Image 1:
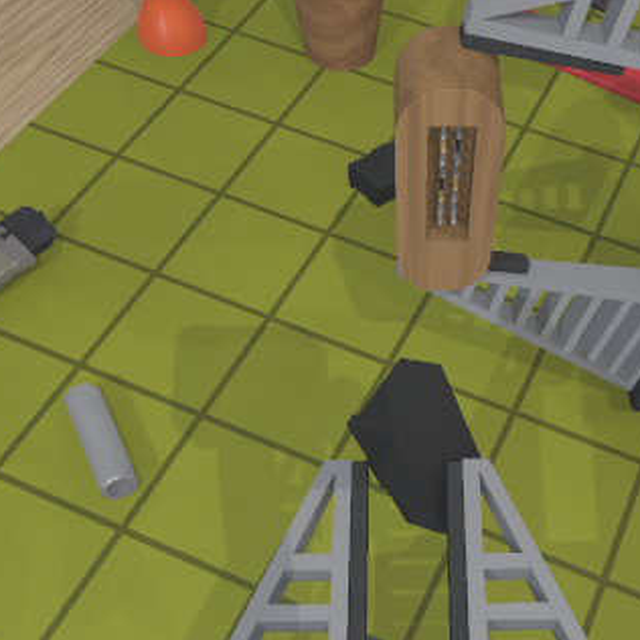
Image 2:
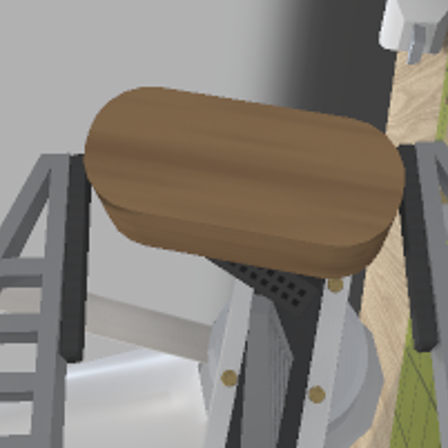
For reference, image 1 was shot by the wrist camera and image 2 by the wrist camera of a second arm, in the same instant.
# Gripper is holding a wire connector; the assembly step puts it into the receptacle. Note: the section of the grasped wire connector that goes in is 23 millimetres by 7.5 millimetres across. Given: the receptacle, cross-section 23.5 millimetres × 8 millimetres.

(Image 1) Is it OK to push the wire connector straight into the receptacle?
Not yet. Tilt the wire connector's tail end 31° right, pivoting on its leading end. Roll it 23° clockwise, as seen from its tail end. Shift the wire connector 2.4 mm right and 5.3 mm towards the camera. Then guide it straight in.
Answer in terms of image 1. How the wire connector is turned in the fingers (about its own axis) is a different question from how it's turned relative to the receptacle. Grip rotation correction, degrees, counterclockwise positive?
-24°
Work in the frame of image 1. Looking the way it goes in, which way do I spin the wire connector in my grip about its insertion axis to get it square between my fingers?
Clockwise
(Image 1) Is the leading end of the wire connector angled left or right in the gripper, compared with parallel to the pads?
Right
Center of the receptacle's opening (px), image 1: [449, 188]
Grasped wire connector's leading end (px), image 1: [445, 413]
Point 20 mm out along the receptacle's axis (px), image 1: [453, 274]
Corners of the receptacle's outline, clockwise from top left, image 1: [428, 126], [477, 126], [467, 240], [425, 241]
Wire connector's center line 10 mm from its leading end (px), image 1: [413, 461]
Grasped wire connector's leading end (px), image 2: [262, 274]
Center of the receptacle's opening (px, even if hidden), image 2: [222, 203]
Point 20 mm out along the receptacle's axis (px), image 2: [228, 243]
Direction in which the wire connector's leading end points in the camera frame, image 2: [-0.16, 0.22, -0.96]
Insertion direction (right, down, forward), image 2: [-0.03, -0.31, -0.95]
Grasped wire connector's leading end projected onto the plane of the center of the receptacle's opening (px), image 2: [260, 197]
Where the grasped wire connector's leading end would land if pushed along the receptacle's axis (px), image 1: [437, 214]
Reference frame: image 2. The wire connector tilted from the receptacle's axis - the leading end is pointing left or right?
Left
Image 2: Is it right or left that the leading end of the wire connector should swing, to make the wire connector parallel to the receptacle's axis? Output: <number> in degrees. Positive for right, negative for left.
10
